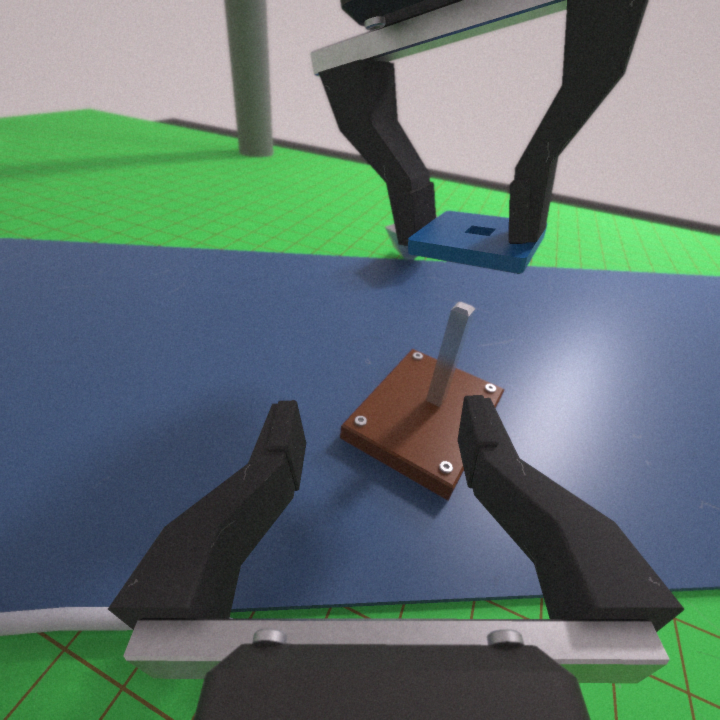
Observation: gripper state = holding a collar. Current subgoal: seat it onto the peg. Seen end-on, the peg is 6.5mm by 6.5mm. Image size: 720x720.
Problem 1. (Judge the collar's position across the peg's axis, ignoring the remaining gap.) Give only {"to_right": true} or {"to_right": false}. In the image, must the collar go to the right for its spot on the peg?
{"to_right": true}
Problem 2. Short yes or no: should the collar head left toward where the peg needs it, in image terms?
No
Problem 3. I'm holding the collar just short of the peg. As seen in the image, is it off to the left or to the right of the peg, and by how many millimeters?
To the left, 1.3 mm
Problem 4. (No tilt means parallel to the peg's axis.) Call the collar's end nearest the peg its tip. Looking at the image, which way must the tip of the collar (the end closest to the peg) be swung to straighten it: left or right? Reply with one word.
left
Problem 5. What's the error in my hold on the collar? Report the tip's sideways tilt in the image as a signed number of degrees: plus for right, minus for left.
8°
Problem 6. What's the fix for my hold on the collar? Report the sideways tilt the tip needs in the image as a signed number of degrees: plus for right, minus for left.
-8°
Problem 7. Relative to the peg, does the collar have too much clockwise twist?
No.
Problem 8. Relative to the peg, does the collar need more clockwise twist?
Yes.
